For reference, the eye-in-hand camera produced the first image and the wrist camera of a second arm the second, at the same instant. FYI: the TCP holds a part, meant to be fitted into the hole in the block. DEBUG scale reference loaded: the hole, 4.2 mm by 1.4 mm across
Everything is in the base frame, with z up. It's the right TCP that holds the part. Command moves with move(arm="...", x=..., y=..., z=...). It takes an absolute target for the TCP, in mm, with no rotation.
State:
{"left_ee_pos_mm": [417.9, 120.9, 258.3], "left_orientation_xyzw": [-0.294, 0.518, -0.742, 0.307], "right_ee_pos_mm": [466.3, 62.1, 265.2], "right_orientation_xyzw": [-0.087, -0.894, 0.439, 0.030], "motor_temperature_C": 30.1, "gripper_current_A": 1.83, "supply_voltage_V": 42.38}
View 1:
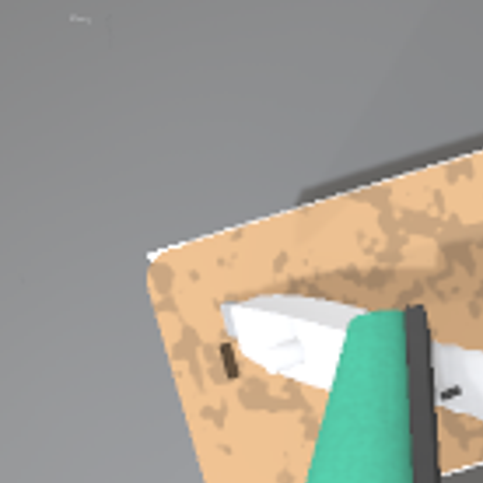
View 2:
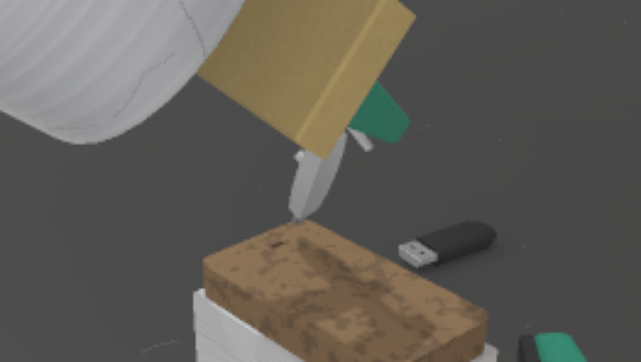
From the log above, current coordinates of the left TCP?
[417.9, 120.9, 258.3]
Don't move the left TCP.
move(arm="left", x=417.9, y=120.9, z=258.3)
